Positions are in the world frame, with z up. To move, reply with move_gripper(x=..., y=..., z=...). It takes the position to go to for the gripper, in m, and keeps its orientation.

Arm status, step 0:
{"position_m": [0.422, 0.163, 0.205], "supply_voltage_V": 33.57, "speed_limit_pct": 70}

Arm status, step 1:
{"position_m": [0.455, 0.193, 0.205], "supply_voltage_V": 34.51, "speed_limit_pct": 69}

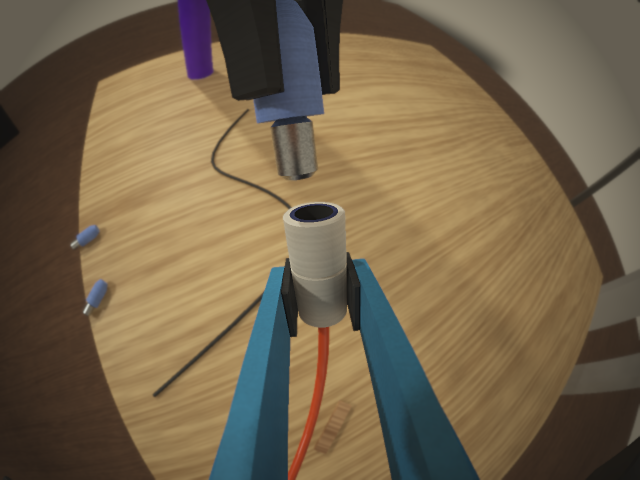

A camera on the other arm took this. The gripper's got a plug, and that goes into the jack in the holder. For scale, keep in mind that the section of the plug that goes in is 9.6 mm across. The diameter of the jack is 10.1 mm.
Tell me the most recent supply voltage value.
34.51 V
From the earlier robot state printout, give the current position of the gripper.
[0.455, 0.193, 0.205]
